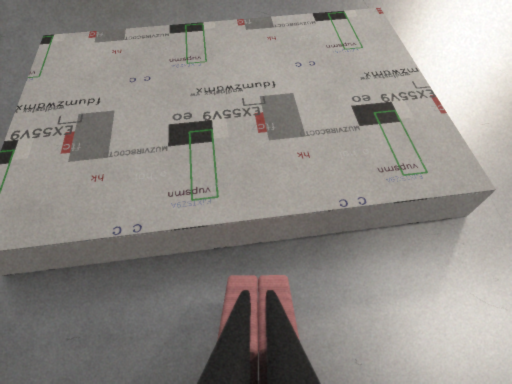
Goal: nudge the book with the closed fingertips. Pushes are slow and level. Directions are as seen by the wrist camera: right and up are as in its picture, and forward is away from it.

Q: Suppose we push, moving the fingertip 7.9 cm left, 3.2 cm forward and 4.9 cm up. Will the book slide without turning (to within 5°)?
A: No

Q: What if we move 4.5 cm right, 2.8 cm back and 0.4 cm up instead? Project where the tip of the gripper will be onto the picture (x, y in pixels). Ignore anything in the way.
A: [431, 314]
